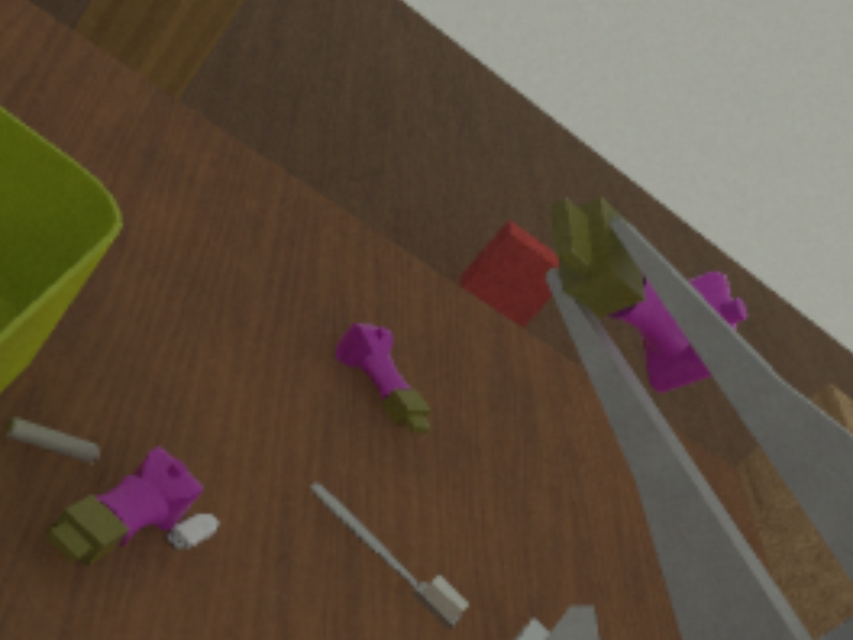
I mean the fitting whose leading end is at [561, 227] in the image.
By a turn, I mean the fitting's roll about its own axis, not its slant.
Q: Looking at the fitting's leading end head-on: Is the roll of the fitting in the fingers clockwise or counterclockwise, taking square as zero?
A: clockwise
